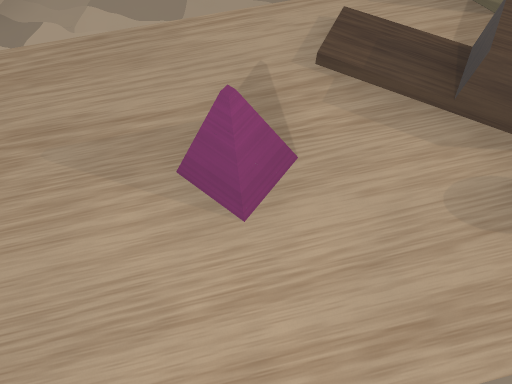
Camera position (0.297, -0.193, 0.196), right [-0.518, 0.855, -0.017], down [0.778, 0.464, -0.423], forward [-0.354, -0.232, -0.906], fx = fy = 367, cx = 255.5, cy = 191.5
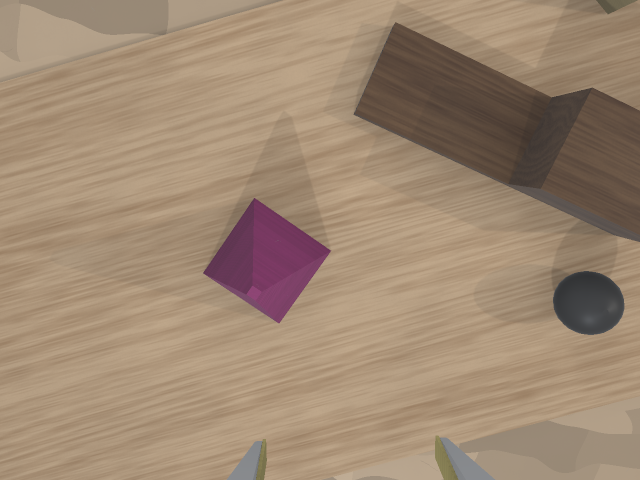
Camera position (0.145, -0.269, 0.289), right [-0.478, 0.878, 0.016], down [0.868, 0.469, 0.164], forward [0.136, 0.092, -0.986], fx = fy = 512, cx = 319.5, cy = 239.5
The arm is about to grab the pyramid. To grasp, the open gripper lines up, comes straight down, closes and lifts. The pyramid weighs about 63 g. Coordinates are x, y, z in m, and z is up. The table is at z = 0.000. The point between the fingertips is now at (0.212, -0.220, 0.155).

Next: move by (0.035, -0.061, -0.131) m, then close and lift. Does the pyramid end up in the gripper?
No

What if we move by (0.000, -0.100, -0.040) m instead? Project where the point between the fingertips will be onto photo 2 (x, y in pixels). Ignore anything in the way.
(87, 257)

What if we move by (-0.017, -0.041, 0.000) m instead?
(250, 333)

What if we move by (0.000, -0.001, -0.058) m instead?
(337, 364)

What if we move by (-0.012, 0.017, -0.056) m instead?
(394, 360)
